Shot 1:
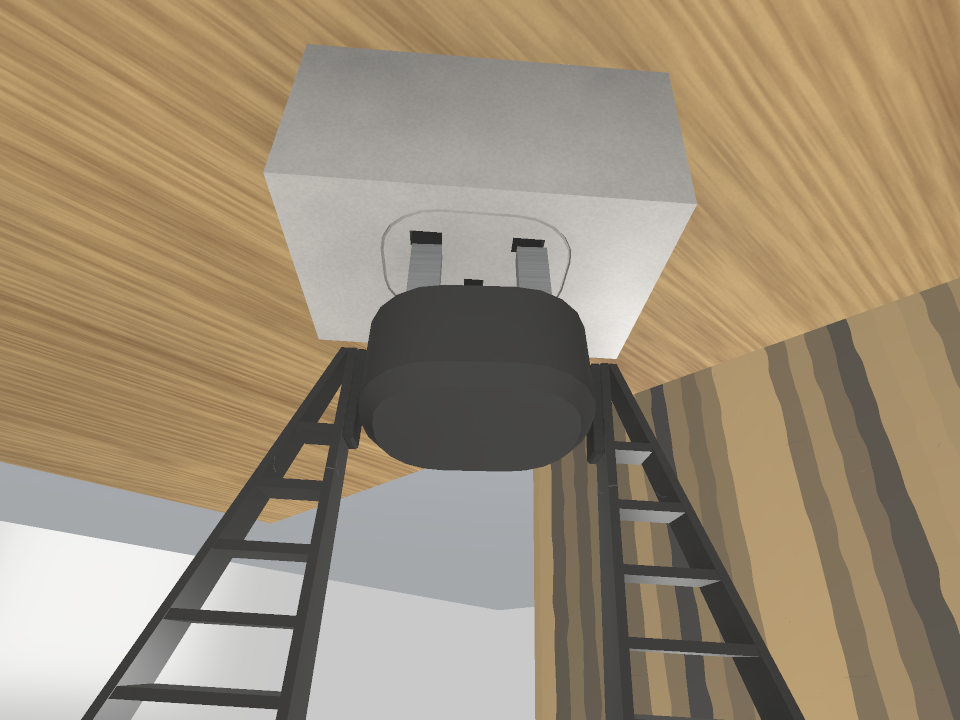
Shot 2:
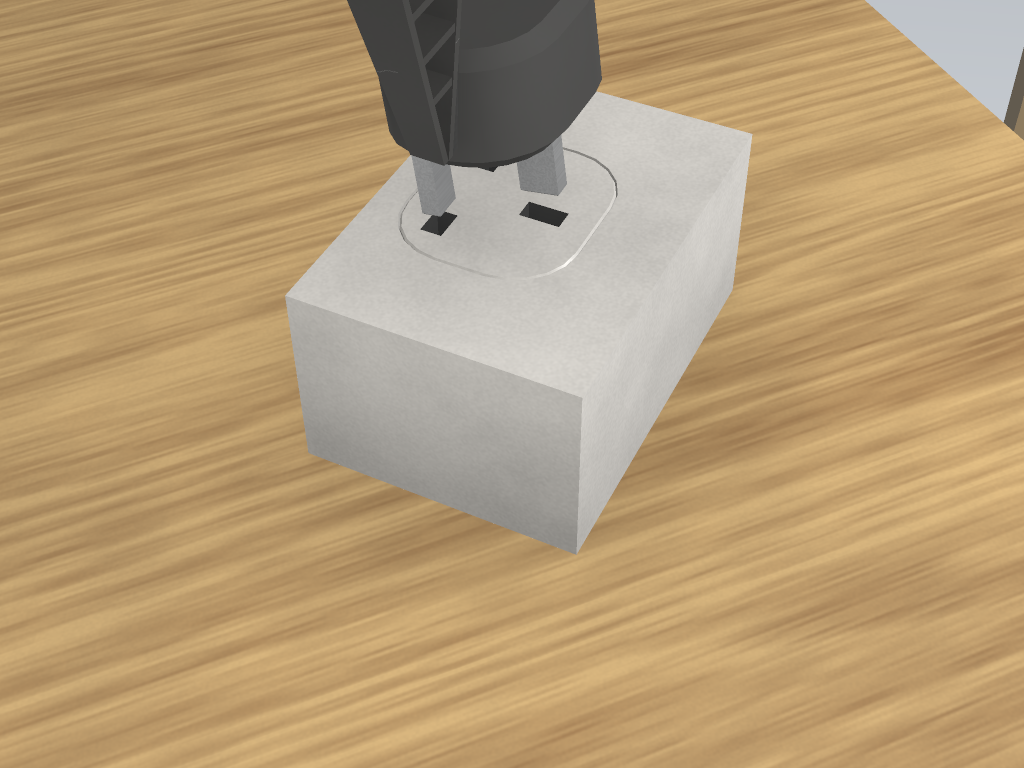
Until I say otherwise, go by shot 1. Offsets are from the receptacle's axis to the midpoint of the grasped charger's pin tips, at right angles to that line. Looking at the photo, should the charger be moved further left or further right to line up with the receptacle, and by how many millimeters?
Further left, 0.9 mm
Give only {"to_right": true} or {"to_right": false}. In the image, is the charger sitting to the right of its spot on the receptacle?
{"to_right": true}
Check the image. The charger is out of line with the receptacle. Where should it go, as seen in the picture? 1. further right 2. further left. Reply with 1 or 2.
2
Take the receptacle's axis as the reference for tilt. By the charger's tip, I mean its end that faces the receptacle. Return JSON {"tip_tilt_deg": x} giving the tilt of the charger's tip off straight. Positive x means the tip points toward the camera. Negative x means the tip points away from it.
{"tip_tilt_deg": -8}
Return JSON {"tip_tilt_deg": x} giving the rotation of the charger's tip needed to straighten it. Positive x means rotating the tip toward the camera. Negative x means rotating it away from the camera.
{"tip_tilt_deg": 8}
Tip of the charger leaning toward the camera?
No
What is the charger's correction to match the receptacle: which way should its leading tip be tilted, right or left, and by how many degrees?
Right, 2 degrees
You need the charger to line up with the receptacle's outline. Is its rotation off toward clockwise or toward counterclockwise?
It's off toward counterclockwise.
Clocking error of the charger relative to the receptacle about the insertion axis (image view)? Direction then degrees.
CCW 2 deg
